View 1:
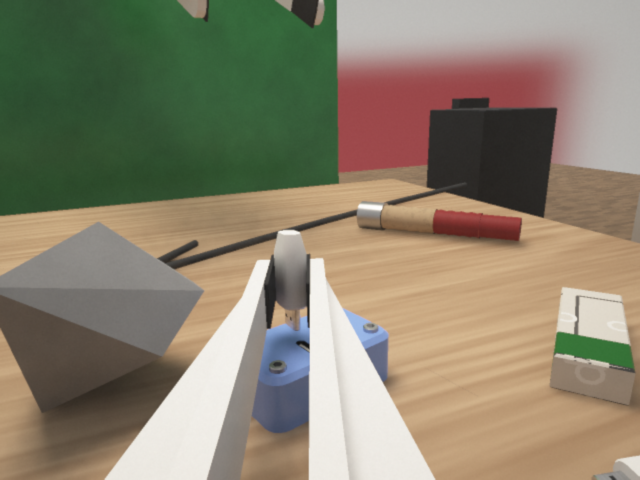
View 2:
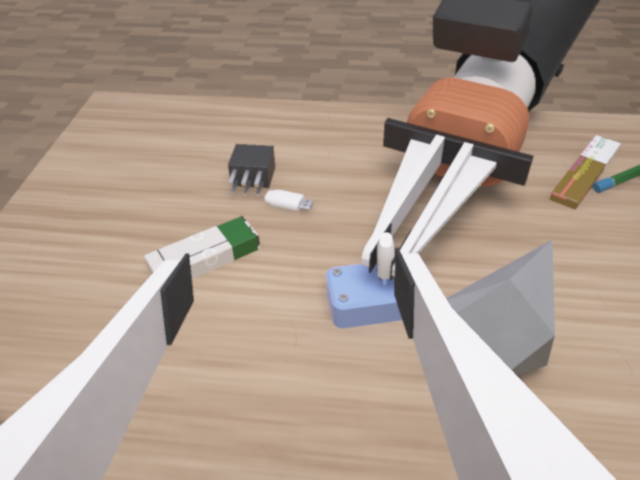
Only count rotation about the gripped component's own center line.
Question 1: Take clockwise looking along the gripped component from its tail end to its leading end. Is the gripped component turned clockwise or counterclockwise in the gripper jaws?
counterclockwise
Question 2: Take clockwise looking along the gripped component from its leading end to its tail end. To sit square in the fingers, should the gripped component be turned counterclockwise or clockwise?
counterclockwise
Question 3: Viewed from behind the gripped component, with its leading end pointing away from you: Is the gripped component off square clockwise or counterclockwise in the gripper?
counterclockwise
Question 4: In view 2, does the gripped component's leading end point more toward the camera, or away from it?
away
